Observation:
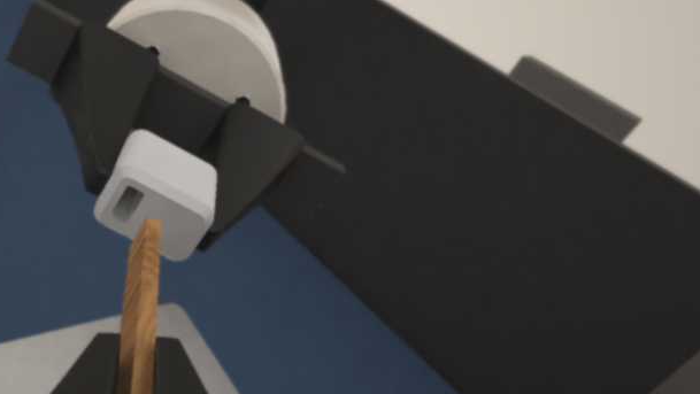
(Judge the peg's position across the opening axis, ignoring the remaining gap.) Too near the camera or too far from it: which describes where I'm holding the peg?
Too near the camera.
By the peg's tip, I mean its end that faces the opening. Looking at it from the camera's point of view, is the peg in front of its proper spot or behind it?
front
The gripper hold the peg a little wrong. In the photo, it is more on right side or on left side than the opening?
Right side
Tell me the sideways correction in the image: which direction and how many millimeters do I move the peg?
Left, 6 mm
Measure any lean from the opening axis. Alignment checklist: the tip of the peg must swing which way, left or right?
right
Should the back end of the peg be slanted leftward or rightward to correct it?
It should be slanted leftward.
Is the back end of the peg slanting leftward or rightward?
It slants rightward.
